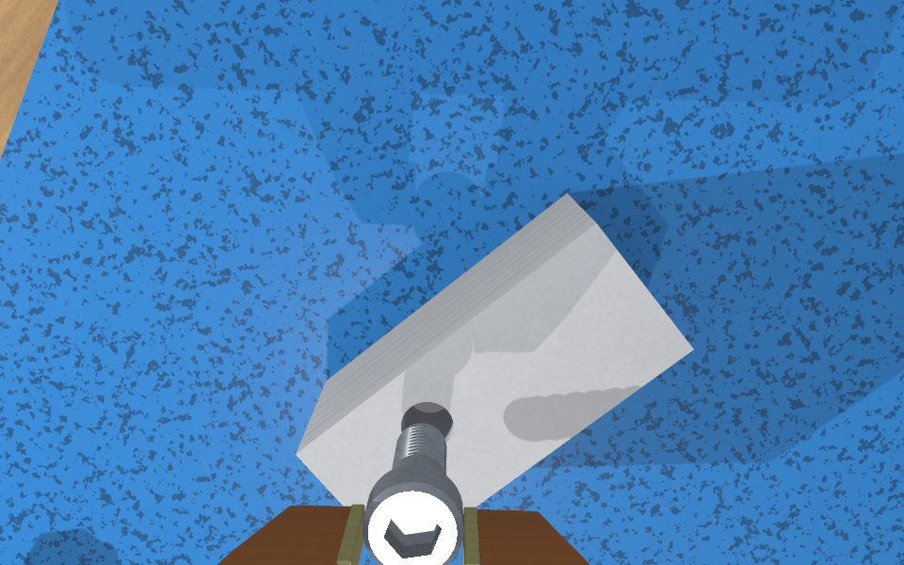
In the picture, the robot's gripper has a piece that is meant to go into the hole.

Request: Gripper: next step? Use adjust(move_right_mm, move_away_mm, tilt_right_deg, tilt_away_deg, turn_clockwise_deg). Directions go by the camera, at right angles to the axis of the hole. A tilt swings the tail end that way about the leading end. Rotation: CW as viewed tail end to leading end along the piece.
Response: adjust(0.7, -0.1, 0, 5, 0)

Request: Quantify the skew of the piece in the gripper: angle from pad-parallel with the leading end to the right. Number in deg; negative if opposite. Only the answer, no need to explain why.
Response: 0
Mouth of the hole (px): [427, 426]
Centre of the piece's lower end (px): [421, 446]
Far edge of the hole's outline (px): [425, 450]
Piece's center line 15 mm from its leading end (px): [417, 485]
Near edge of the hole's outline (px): [429, 401]
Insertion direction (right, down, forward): [0.00, -0.24, 0.97]
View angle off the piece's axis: 21°
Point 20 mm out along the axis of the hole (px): [423, 485]
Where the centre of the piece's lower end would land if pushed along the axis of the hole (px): [423, 426]
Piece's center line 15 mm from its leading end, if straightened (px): [417, 493]
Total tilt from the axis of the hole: 5°
